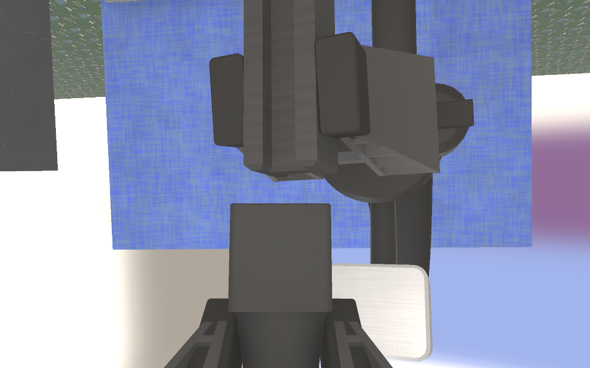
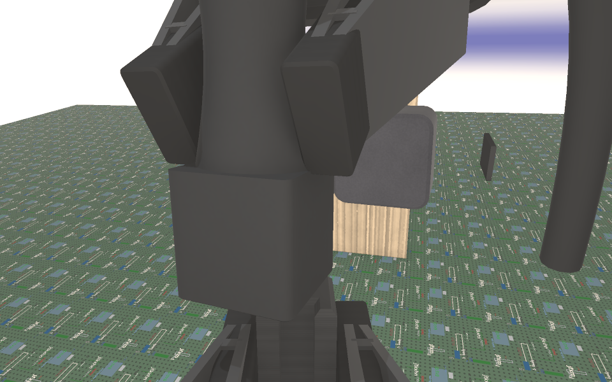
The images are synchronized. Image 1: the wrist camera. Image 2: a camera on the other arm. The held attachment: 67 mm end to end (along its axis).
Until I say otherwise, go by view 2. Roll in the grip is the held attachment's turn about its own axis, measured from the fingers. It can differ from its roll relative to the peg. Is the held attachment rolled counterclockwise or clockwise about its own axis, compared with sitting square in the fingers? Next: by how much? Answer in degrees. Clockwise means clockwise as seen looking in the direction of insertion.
0°
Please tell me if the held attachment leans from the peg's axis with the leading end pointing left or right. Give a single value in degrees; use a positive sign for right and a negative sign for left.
0
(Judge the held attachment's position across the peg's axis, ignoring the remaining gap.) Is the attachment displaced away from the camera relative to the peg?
No
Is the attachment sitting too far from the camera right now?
No
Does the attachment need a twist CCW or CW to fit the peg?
It needs a 22° twist CCW.
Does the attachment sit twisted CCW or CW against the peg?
It sits twisted 22° CW.
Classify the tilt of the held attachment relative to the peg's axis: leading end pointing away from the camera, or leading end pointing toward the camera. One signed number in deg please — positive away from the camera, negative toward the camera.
-2
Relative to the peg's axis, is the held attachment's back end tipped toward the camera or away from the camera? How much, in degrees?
Away, 2°
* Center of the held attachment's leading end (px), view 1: [281, 207]
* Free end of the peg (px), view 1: [293, 172]
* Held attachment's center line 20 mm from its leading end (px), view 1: [281, 285]
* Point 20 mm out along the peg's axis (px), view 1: [294, 259]
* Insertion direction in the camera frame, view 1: [-0.01, -0.99, 0.11]
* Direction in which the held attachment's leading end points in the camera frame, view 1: [0.00, -0.99, 0.14]
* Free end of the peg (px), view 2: [297, 291]
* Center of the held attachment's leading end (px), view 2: [260, 282]
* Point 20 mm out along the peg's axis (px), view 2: [296, 208]
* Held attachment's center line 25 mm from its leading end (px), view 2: [257, 159]
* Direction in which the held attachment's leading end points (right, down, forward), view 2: [0.00, 0.97, 0.24]
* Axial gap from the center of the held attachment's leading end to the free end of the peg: 7.5 mm
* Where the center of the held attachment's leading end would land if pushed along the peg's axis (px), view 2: [261, 314]
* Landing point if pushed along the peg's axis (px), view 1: [281, 178]
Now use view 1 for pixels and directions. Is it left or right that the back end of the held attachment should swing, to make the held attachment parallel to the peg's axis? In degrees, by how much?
Right, 1°
